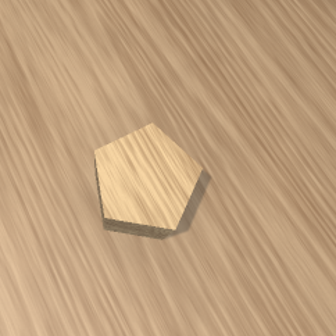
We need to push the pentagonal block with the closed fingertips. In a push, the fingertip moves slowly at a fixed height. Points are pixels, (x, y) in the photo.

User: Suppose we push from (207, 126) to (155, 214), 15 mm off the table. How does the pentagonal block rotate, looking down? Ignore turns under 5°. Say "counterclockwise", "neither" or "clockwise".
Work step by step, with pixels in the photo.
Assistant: In the photo, it goes mostly down.
The center of mass is at (141, 186).
The push's line passes right of the center of mass.
Pushing down, right of the center of mass, turns it clockwise.
Answer: clockwise
